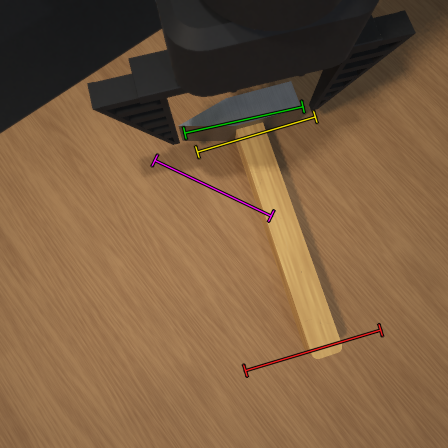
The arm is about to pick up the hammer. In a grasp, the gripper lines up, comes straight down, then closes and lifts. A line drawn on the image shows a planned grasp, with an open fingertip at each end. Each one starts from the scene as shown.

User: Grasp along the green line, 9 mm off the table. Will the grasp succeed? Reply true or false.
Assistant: false

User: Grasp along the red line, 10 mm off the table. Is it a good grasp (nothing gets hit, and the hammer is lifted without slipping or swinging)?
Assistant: No

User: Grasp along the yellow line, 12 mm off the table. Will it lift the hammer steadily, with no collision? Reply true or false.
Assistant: true
